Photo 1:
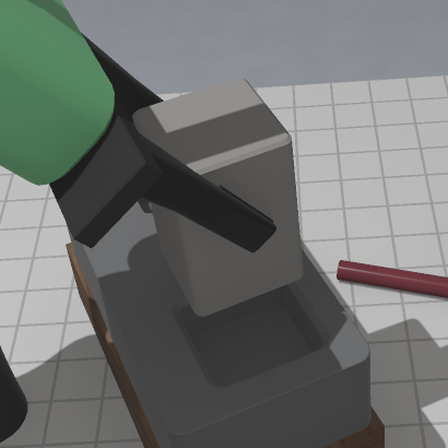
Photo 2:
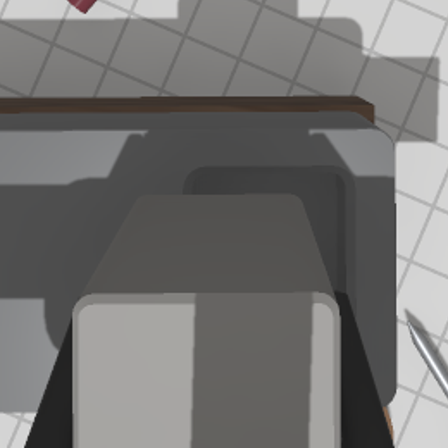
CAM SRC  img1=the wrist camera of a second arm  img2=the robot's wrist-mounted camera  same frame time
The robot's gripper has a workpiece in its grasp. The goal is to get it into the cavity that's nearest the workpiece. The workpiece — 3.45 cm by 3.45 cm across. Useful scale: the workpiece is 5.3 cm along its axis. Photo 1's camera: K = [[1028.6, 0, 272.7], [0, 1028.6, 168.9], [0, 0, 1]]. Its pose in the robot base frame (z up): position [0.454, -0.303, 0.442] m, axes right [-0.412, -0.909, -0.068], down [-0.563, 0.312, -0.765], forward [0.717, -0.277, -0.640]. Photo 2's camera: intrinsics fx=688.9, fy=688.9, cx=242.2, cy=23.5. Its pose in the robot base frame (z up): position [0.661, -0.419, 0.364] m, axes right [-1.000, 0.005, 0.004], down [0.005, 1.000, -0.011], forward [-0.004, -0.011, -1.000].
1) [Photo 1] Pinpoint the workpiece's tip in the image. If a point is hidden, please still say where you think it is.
(230, 262)
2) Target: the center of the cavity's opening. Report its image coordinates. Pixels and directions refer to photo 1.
(249, 322)
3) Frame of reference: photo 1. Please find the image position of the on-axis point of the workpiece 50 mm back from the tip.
(211, 132)
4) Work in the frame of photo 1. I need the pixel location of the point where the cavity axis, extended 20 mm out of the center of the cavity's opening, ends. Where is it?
(243, 276)
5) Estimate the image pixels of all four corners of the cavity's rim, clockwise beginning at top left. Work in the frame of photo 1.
(174, 305), (277, 266), (327, 341), (217, 385)
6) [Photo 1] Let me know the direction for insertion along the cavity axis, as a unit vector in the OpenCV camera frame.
[0.07, 0.77, 0.64]
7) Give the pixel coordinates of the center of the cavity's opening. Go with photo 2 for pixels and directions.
(269, 252)
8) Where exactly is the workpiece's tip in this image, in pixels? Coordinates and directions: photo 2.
(219, 277)
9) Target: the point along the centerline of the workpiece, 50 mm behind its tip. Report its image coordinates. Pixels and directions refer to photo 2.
(207, 418)
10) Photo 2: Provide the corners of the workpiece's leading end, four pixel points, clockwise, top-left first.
(138, 198), (298, 197), (299, 356), (139, 357)
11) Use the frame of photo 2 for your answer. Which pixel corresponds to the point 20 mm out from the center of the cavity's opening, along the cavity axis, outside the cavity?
(273, 284)
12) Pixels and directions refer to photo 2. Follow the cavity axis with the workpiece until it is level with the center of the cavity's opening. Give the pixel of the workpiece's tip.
(221, 252)
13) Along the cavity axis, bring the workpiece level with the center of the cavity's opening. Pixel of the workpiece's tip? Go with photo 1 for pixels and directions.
(235, 299)
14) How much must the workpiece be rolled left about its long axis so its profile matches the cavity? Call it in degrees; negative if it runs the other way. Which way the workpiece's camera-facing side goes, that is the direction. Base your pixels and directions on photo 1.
0
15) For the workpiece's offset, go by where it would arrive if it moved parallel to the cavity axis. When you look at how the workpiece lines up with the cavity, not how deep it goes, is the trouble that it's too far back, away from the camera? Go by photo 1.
Yes
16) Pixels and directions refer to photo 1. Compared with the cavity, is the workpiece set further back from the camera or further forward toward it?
Further back
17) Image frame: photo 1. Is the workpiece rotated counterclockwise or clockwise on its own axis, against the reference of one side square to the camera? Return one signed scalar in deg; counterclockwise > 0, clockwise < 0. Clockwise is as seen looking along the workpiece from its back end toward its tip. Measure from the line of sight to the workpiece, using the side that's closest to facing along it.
17
